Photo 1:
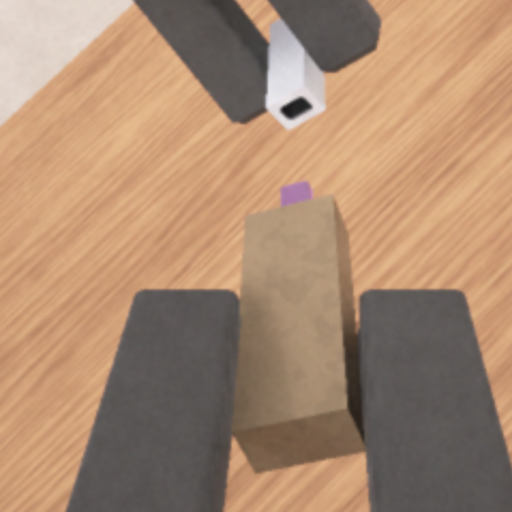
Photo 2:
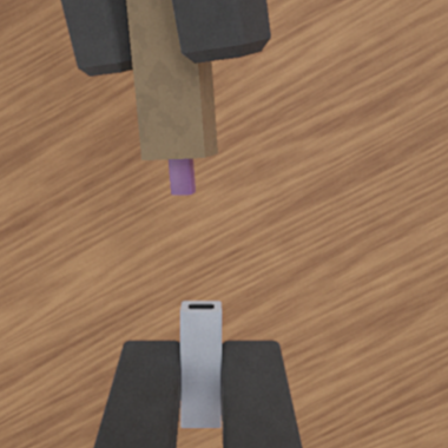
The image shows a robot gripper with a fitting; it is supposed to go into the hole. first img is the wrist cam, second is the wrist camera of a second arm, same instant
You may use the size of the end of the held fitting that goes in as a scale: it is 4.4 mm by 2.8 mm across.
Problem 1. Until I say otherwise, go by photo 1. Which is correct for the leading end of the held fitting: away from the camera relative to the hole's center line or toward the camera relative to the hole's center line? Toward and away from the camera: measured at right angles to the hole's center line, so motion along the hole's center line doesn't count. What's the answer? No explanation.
Toward

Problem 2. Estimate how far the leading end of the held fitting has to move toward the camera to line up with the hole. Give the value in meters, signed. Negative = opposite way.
-0.0052

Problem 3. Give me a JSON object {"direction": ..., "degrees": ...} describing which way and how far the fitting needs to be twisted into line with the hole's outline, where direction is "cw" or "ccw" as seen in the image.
{"direction": "ccw", "degrees": 19}

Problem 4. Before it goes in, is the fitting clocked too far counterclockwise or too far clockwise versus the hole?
clockwise

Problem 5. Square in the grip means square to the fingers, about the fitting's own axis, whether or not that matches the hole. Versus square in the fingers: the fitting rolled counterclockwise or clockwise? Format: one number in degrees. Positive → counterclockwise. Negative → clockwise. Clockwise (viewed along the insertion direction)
17

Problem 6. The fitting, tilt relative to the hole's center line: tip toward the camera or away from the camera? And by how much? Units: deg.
6 degrees away

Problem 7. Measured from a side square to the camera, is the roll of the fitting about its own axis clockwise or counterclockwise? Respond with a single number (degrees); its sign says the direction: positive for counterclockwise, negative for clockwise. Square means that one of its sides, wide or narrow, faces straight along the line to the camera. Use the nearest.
17
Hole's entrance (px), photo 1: (295, 108)
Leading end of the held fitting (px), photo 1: (296, 190)
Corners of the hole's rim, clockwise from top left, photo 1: (278, 109), (301, 96), (312, 107), (290, 120)
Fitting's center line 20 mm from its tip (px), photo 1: (298, 297)
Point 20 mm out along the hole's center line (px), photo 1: (295, 196)
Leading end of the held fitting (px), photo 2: (183, 193)
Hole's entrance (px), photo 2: (201, 306)
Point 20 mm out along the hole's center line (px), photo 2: (201, 209)
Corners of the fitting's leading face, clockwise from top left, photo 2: (170, 195), (175, 192), (196, 192), (191, 194)
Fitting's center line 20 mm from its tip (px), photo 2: (174, 87)
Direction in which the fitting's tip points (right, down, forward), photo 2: [0.07, 0.99, 0.15]
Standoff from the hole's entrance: 0.0236 m
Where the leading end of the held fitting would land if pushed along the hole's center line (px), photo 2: (184, 313)
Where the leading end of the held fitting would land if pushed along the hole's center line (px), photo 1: (296, 85)

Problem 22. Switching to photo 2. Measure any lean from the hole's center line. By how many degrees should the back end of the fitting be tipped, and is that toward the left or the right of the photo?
4°, toward the right.
